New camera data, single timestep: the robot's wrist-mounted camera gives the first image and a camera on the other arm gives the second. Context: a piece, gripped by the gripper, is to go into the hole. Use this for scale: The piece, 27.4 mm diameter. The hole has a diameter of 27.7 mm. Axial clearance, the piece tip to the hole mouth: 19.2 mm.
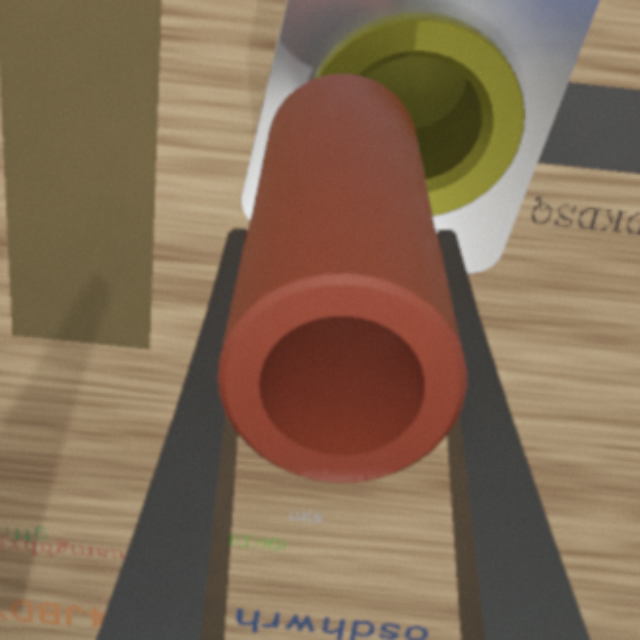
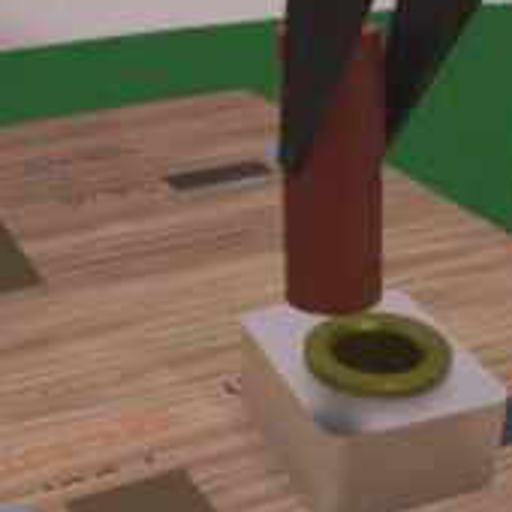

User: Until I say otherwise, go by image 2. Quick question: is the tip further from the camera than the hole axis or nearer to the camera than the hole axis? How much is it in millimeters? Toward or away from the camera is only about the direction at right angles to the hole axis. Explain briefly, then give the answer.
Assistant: Image 2: tip at (333, 296), hole at (378, 346)
Image 1: tip at (341, 146), hole at (414, 124)
Let g be the gap along the axis, d the offset away from image 2's camera, and s the offset to the right in image 2
s ≈ -14.0 mm
In image 2 it looks 13.1 mm out along the axis: 0.86 g + 0.5 d + 0.01 s = 13.1
In image 1 it looks 1.6 mm out along the axis: 0.41 g - 0.56 d + 0.71 s = 1.6
Solving: g = 19.2 mm, d = -6.5 mm
Answer: nearer, 6.5 mm

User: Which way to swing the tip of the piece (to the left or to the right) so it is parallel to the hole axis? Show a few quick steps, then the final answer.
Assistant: Tip at (333, 296)
50 mm back along its center line: (331, 123)
If it were straight, that would be at (341, 126)
The difference has a component of 10.6 px to the left
At about 3.8 px/mm, that's 10.6 / 3.8 = 2.8 mm
Its rear end leans asin(2.8 / 50) = 3° that way, so its tip points to the right
Answer: left

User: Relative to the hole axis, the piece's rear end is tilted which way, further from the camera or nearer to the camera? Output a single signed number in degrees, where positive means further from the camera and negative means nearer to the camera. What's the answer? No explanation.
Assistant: 4
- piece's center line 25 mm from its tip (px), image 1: (341, 201)
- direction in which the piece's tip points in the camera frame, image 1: [0.03, -0.38, 0.93]
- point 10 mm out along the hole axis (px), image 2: (380, 316)
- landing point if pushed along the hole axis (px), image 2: (330, 354)
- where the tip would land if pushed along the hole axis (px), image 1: (341, 105)

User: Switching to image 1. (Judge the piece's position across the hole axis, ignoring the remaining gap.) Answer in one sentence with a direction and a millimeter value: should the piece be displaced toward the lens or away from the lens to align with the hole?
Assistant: It should be displaced 5.7 mm away from the lens.

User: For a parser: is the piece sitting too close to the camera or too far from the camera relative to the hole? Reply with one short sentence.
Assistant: It is too close to the camera.
